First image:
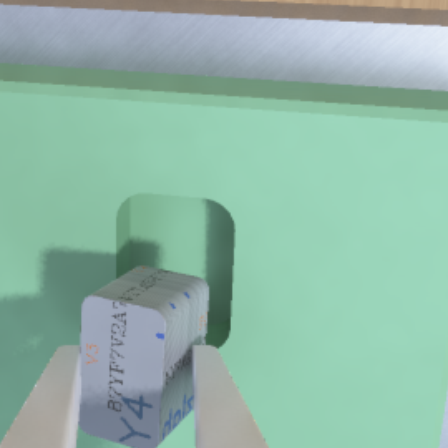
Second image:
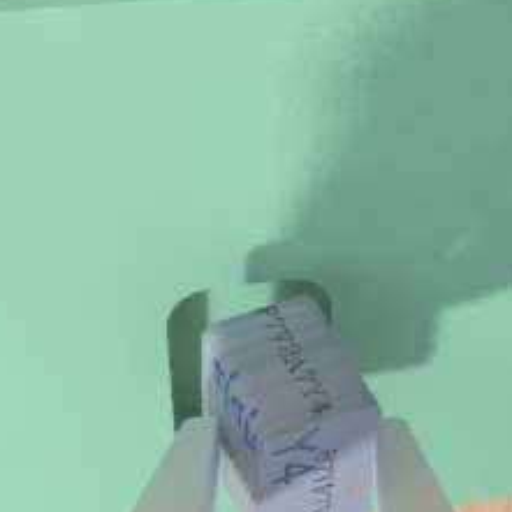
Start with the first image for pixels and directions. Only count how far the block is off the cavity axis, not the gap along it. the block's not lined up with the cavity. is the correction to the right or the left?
to the left
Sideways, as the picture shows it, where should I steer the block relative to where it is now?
Further left
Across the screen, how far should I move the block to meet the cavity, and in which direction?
3.4 mm to the left
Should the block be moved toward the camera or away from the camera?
toward the camera
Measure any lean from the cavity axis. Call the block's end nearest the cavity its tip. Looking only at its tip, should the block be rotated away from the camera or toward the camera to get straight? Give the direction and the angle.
Toward the camera, 3°
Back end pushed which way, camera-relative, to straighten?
Away from the camera.
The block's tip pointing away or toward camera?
away
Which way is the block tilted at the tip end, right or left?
Right
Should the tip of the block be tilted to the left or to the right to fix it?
The tip should be tilted to the left.
